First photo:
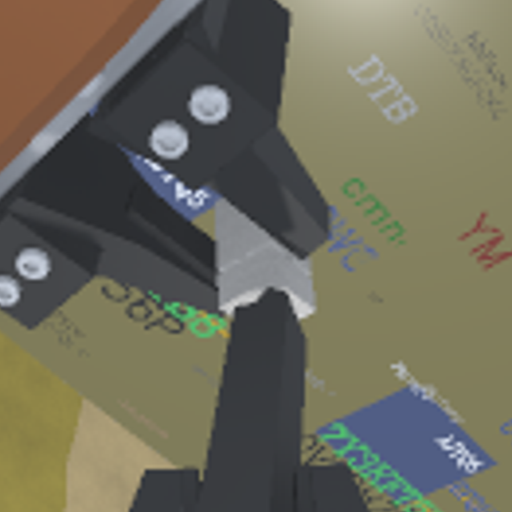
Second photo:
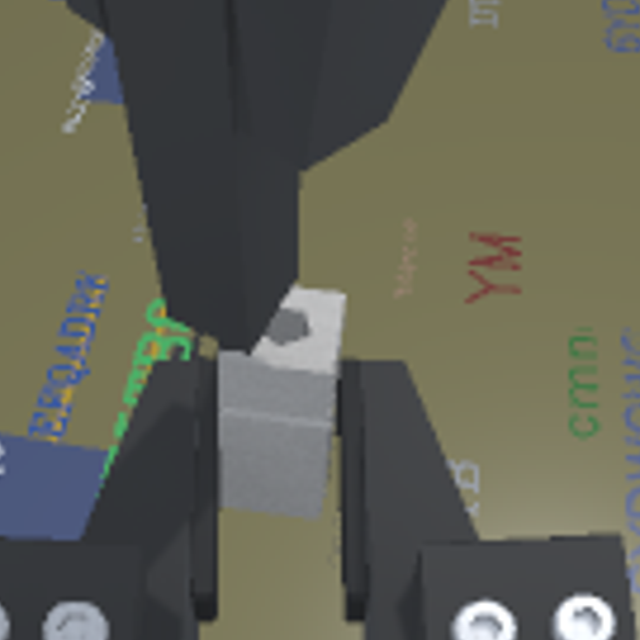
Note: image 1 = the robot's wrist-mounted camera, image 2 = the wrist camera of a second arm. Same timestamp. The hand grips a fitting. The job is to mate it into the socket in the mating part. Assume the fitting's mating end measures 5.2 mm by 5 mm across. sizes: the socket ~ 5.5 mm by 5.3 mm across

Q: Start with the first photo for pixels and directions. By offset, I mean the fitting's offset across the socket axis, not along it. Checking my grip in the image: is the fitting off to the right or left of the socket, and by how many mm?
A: Right, 1 mm
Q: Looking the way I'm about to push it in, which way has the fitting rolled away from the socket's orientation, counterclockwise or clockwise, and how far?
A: Clockwise, 19°.
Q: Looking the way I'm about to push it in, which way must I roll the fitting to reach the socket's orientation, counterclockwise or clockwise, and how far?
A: Counterclockwise, 19°.
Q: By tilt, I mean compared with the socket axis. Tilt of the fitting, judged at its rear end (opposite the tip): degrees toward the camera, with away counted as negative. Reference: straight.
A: 12°
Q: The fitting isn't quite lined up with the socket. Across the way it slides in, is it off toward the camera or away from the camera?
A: toward
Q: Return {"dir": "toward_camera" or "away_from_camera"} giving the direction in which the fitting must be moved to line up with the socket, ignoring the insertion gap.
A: {"dir": "away_from_camera"}
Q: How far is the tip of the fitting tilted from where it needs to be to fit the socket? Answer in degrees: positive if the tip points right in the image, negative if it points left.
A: +7°
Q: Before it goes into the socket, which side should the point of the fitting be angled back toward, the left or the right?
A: It should be angled back toward the left.
